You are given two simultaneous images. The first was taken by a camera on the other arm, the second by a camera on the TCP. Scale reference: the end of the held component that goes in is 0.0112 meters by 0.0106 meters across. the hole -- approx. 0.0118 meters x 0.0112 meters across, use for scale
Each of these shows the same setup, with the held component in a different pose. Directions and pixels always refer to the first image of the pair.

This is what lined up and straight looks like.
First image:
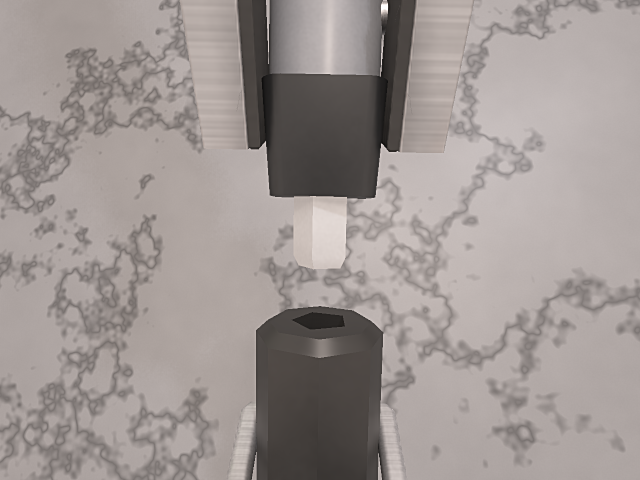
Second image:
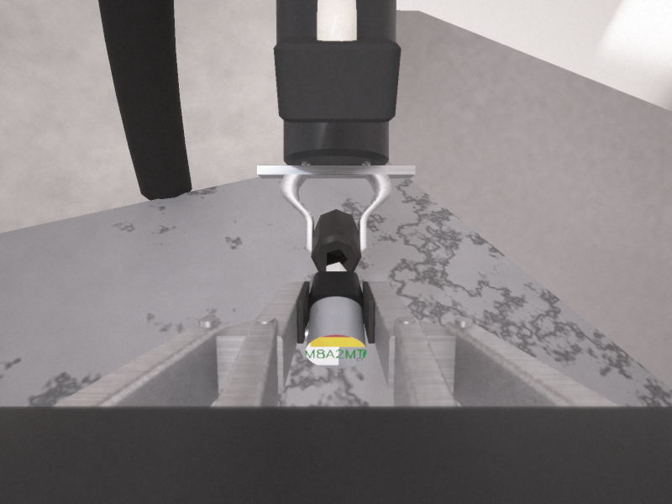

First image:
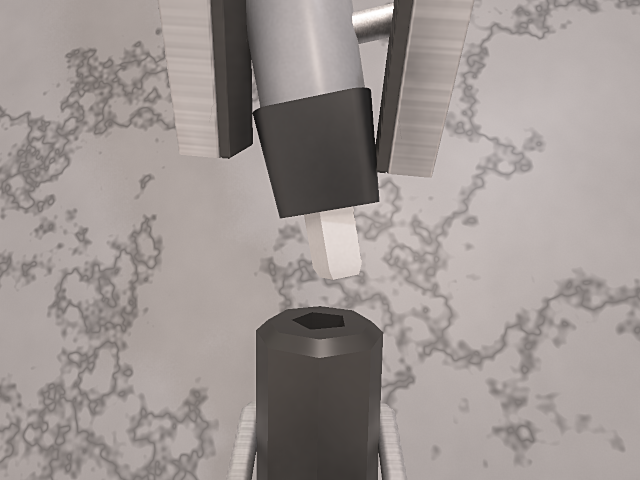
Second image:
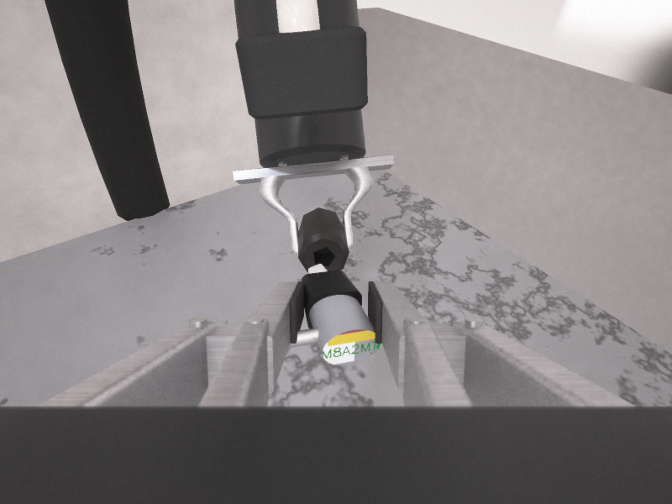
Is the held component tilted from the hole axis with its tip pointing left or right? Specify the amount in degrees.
right, 11°
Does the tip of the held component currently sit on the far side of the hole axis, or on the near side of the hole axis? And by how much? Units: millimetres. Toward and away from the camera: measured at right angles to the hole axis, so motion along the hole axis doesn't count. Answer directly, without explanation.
far side, 3.0 mm
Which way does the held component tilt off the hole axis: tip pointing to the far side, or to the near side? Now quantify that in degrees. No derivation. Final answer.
far side, 1°
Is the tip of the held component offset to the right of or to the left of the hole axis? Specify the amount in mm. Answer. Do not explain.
right, 4.3 mm
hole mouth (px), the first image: (320, 320)
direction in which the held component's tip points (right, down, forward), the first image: [0.17, 0.98, 0.11]

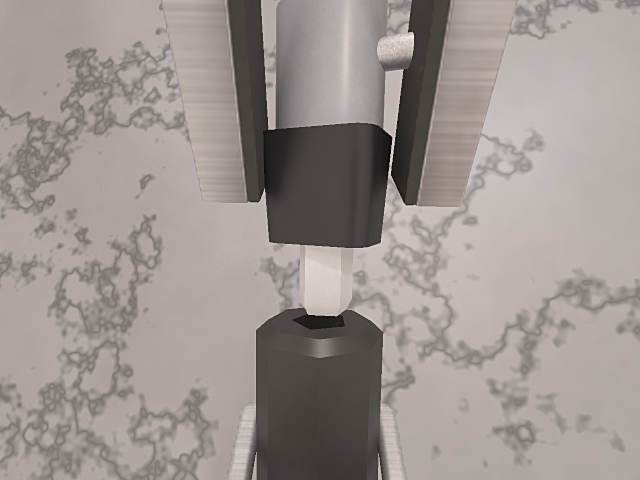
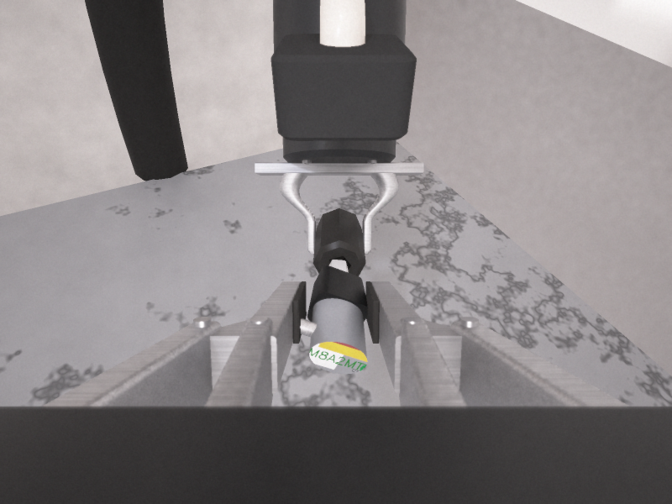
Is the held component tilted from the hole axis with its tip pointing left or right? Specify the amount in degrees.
0°
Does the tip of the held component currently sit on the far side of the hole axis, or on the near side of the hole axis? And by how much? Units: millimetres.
near side, 1.5 mm
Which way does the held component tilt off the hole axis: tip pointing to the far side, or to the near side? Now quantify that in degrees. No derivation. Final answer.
0°
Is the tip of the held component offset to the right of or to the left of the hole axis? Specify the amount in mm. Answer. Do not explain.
right, 0.8 mm
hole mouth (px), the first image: (320, 320)
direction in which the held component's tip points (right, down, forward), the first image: [-0.02, 0.99, 0.11]

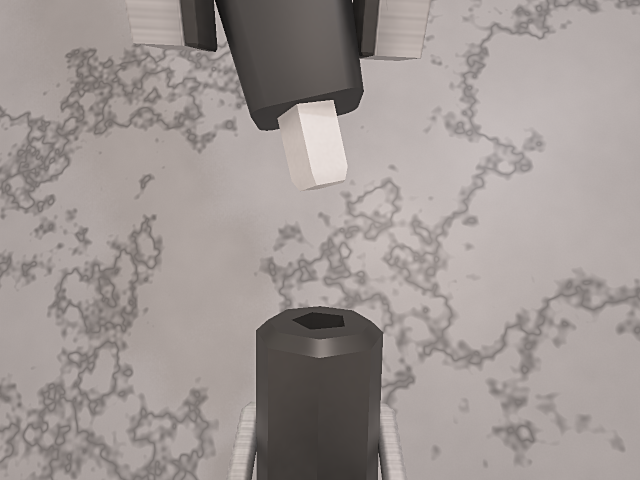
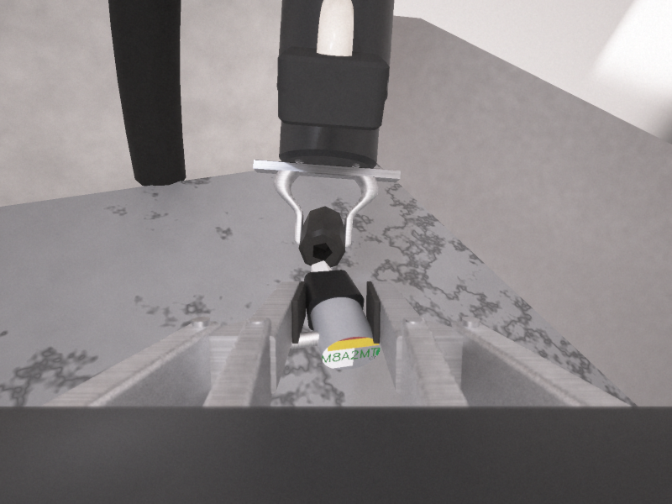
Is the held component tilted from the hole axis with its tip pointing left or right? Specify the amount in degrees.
right, 14°
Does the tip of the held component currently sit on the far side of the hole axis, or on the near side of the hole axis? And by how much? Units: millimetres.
near side, 4.7 mm
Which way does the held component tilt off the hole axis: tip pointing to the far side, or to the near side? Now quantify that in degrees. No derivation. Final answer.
near side, 2°
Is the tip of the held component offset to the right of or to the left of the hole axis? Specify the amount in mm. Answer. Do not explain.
right, 0.3 mm
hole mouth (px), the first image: (320, 320)
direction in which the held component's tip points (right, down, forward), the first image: [0.22, 0.97, 0.08]

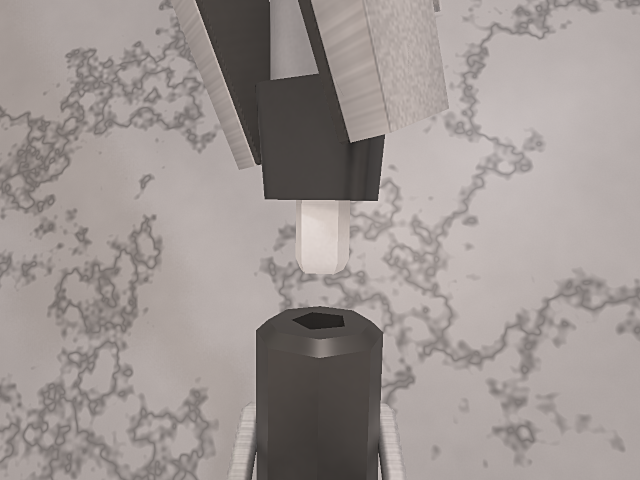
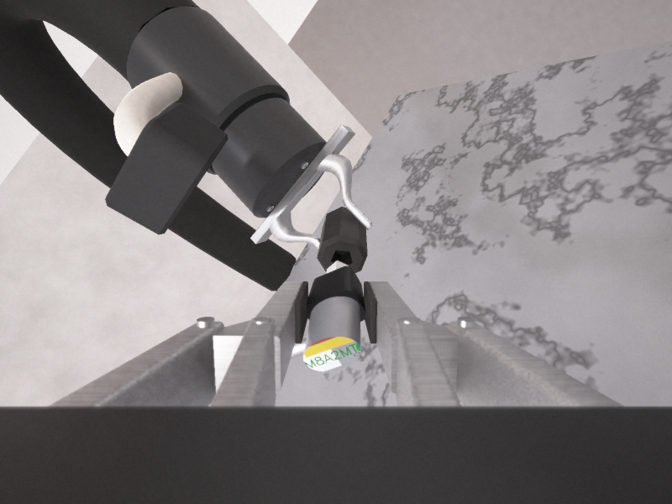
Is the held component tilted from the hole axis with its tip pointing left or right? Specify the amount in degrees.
0°
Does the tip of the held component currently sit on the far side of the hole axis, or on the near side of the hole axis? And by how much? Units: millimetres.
near side, 1.7 mm
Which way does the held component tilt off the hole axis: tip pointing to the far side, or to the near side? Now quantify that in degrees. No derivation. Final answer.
far side, 1°
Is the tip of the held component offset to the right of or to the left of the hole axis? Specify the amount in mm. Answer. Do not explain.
0.0 mm
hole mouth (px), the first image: (320, 320)
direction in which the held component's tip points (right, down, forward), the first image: [-0.02, 0.99, 0.12]

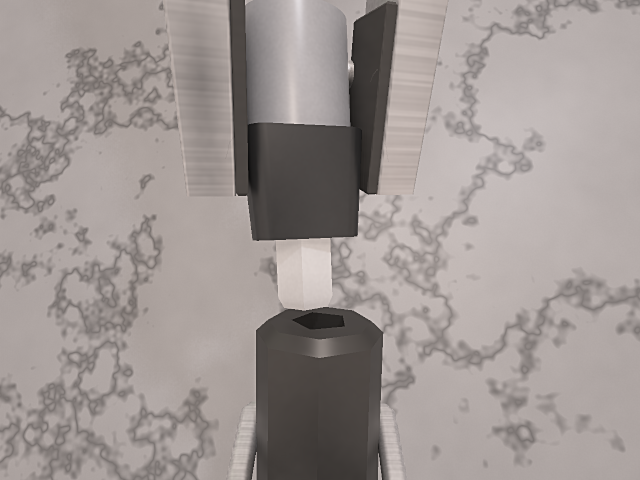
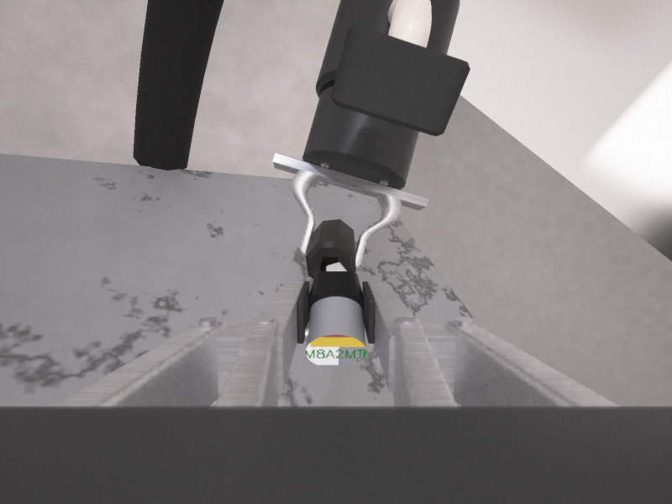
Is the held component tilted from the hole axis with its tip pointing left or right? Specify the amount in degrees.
right, 3°
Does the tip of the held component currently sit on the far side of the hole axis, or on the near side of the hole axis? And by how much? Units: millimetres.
near side, 0.1 mm
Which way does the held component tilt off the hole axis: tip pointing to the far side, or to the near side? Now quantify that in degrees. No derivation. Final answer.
near side, 4°
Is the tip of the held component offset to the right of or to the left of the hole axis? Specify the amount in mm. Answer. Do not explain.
left, 3.0 mm
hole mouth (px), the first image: (320, 320)
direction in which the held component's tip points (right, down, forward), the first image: [0.04, 1.00, 0.03]
